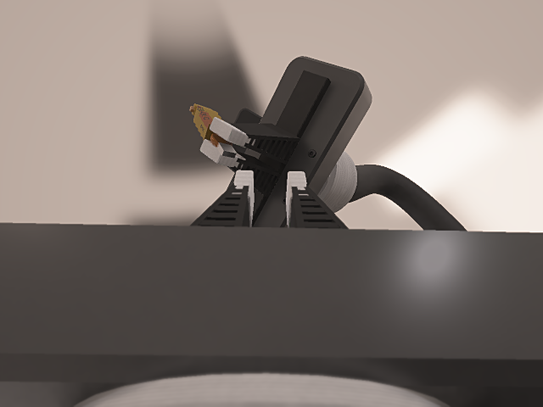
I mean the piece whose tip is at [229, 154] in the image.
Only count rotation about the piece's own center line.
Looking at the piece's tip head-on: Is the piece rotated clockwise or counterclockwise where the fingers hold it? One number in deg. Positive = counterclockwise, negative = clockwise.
10

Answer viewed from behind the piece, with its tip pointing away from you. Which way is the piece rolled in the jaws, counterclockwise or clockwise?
Clockwise
